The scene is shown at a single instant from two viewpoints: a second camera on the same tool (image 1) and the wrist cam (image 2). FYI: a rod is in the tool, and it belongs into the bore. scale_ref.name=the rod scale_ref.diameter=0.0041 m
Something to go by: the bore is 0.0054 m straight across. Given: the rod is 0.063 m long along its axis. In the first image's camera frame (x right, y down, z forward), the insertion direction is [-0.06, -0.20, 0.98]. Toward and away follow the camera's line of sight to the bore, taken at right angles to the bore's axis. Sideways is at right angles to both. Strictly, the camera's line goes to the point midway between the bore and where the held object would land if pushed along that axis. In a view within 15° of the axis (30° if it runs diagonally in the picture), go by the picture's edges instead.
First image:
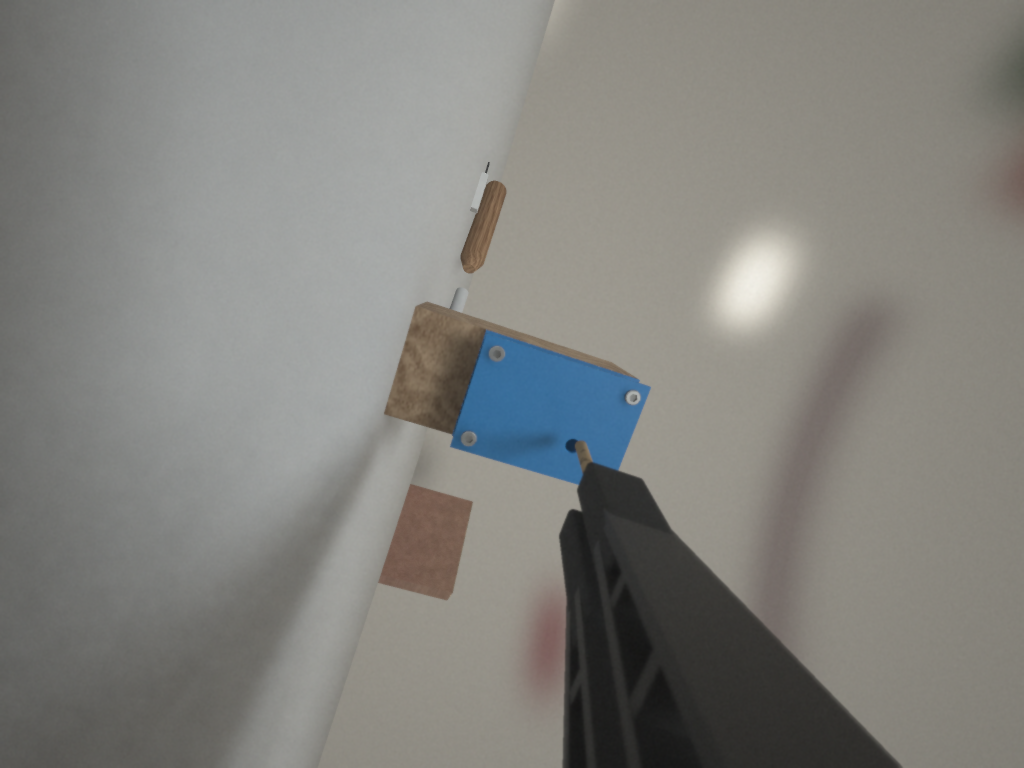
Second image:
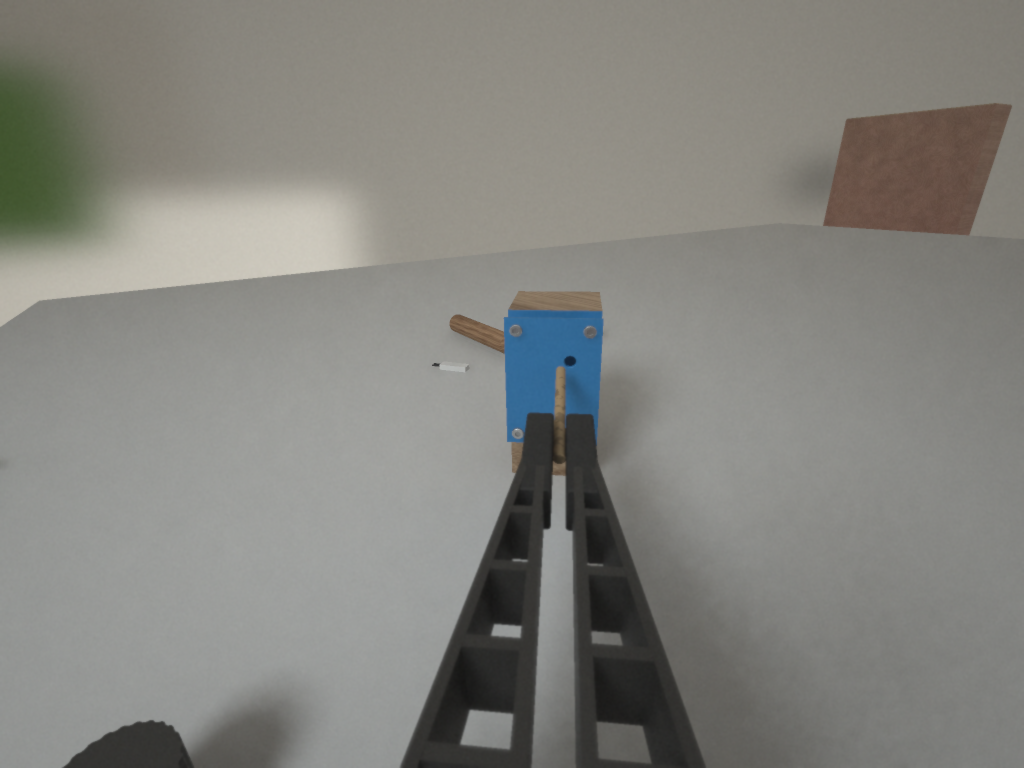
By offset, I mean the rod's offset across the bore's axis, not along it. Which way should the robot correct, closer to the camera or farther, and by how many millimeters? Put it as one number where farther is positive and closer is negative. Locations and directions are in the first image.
+2.7 mm
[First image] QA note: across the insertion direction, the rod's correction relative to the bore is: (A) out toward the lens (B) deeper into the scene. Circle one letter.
B
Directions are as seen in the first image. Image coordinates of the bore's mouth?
(572, 446)
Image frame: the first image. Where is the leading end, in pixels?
(580, 445)
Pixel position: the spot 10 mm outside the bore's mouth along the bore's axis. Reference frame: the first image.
(577, 455)
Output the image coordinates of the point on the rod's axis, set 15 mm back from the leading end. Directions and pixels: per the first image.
(585, 461)
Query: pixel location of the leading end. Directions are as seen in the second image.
(560, 370)
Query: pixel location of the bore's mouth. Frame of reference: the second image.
(570, 361)
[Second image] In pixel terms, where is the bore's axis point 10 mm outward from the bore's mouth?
(569, 370)
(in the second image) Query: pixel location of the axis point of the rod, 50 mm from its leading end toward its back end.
(559, 435)
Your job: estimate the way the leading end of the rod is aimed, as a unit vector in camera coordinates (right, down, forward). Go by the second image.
[0.10, -0.46, 0.88]
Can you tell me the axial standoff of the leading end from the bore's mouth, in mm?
9.9 mm
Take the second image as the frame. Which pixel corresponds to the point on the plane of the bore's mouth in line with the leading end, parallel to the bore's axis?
(561, 362)
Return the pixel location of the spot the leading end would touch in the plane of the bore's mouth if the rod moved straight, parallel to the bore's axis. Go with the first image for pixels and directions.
(575, 436)
